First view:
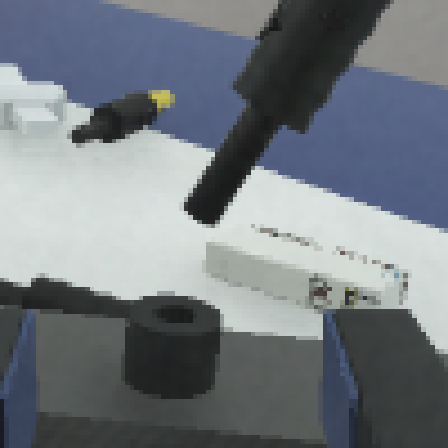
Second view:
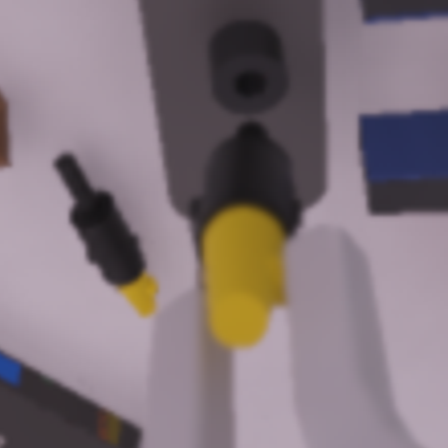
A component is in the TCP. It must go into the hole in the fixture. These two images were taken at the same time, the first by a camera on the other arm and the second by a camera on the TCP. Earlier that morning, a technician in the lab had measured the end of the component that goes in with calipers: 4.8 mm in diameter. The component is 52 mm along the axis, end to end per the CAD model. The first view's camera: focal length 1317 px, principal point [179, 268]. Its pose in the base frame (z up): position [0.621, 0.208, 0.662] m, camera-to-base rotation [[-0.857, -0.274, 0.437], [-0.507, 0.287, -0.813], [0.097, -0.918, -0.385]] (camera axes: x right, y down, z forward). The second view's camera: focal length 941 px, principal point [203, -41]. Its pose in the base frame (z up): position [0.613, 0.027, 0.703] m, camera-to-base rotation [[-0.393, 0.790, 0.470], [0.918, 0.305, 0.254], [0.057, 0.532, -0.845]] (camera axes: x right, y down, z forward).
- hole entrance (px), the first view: [175, 313]
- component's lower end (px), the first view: [198, 216]
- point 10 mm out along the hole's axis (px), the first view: [183, 239]
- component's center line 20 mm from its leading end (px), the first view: [288, 78]
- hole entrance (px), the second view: [250, 85]
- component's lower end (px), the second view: [252, 137]
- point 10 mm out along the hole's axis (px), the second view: [257, 130]
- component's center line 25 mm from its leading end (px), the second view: [247, 204]
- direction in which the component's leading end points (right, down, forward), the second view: [0.07, -0.11, 0.99]
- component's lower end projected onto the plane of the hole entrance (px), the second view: [243, 78]
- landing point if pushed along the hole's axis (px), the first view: [187, 312]

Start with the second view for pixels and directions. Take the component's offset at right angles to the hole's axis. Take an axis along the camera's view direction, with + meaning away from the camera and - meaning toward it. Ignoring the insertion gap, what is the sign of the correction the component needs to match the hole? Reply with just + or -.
+

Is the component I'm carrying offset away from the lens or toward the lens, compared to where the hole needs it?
It's offset toward the lens.

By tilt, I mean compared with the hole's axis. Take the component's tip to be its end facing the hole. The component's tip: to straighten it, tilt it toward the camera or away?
Toward, by 26°.

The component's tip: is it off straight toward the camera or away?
Away, by 26°.
